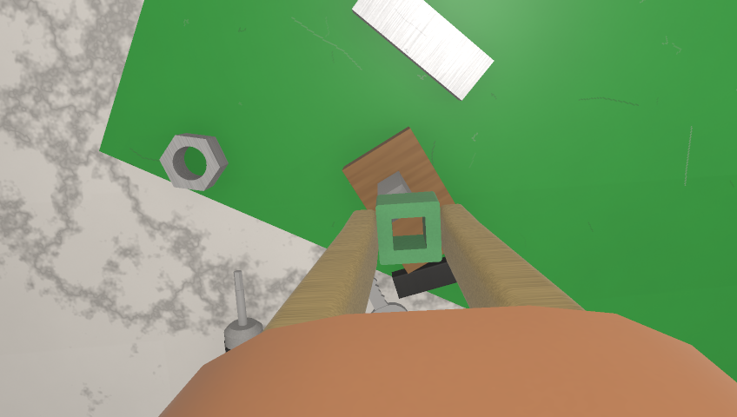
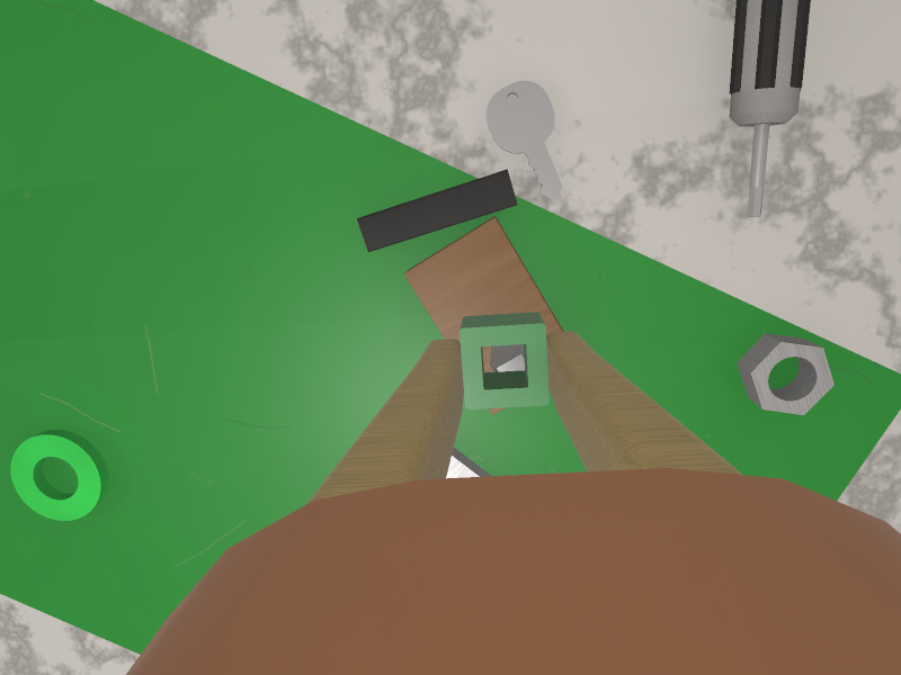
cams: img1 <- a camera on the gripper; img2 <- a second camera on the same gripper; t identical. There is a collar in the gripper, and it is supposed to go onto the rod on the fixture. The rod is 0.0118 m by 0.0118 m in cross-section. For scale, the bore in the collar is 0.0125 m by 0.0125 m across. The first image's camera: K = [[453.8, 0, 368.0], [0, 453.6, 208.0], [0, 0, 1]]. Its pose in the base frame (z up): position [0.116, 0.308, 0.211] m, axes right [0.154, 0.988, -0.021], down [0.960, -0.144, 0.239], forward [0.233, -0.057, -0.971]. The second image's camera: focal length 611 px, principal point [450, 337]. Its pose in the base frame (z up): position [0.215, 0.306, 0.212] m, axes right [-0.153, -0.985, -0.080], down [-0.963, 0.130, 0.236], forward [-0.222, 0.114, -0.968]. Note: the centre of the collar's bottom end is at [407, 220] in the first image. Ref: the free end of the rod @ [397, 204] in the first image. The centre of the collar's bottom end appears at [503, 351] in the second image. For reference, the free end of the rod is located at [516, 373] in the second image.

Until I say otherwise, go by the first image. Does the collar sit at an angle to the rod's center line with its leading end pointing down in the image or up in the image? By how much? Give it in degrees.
0.8° up
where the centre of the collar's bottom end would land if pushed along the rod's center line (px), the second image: [503, 351]
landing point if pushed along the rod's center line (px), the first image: [407, 220]
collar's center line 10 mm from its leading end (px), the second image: [504, 360]
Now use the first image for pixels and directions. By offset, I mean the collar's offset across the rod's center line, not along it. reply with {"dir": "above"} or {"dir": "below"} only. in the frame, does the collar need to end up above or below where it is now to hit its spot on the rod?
{"dir": "above"}
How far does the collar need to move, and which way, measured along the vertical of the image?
6.8 mm toward the top
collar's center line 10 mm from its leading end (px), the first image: [408, 228]
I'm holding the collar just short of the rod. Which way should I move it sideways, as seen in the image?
Left.
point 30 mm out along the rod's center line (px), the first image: [400, 224]
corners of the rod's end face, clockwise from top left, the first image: [382, 200], [401, 189], [412, 207], [393, 218]
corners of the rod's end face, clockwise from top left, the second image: [496, 368], [521, 354], [535, 377], [511, 391]
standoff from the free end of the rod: 0.5 mm
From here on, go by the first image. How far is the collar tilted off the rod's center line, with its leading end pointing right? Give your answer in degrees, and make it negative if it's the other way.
1.0
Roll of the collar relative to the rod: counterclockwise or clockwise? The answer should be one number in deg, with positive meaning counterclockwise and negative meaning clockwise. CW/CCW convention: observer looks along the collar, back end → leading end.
-27.4
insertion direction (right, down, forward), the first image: [0.02, -0.24, 0.97]
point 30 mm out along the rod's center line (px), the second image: [518, 406]
